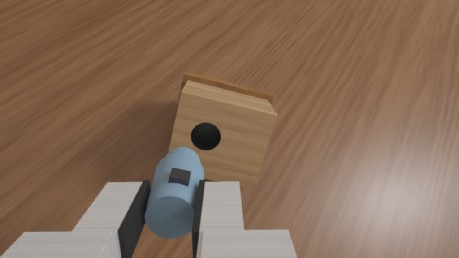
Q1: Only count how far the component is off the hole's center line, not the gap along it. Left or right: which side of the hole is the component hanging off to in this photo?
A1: left
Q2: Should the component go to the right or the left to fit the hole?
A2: It should go to the right.
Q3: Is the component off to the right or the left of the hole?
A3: It's off to the left.
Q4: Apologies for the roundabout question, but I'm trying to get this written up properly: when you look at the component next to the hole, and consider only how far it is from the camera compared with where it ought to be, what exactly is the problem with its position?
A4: It's too far from the camera
